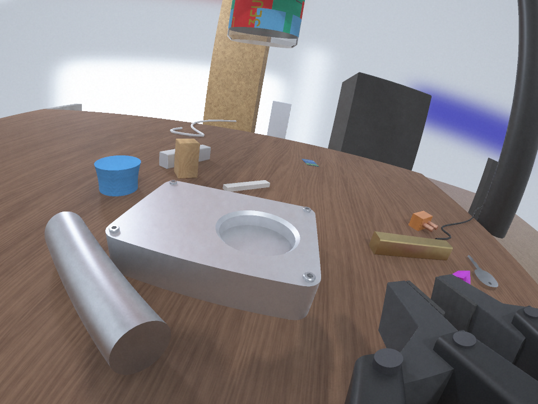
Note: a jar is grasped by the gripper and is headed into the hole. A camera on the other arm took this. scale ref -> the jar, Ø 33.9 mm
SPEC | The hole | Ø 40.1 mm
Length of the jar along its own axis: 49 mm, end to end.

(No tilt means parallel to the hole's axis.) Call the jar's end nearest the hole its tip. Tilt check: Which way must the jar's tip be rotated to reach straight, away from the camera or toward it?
The tip must be rotated 6° toward the camera.
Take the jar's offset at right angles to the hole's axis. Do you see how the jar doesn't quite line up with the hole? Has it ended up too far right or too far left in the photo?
It's ended up too far left.
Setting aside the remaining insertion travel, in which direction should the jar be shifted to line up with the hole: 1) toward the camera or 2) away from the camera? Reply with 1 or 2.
1
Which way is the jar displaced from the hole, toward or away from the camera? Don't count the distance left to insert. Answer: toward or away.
away
